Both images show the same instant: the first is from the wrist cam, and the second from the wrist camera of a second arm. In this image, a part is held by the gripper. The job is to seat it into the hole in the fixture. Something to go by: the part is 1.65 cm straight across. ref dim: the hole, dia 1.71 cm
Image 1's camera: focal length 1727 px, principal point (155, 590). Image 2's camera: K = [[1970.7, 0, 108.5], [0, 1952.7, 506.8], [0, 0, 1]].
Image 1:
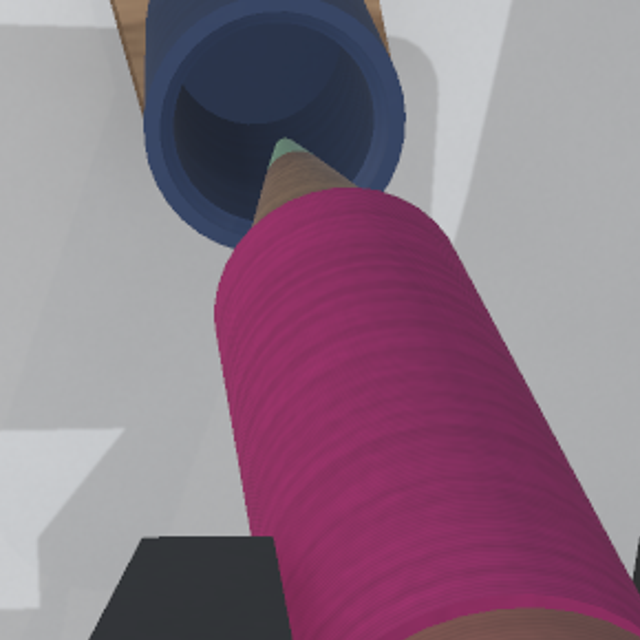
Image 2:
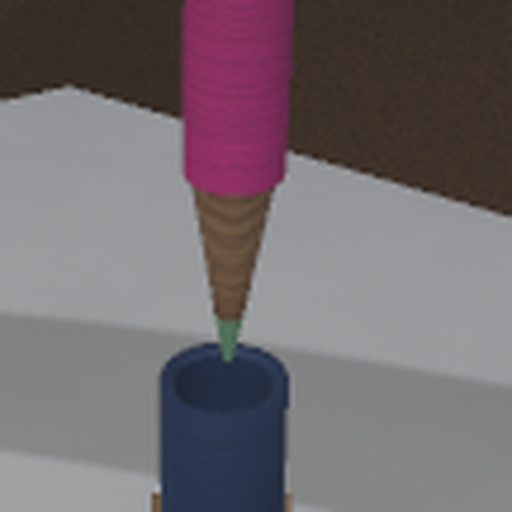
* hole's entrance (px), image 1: (274, 129)
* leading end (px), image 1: (284, 148)
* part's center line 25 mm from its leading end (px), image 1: (320, 253)
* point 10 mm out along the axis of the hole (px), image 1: (281, 165)
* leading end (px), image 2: (227, 358)
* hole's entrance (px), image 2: (224, 378)
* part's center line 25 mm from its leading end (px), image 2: (231, 229)
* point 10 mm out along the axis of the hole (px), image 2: (224, 330)
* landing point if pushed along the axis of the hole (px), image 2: (227, 377)
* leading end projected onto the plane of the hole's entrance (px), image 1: (282, 134)
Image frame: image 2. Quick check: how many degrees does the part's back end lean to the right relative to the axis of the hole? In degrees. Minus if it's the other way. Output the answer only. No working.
0.5
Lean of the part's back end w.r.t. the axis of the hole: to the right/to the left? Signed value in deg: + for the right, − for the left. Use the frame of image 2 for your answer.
0.5
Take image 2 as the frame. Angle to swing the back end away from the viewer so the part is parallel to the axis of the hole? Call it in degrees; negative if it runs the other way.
-2.0
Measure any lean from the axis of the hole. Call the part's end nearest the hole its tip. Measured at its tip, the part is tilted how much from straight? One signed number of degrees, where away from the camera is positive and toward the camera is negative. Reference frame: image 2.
-2.0°
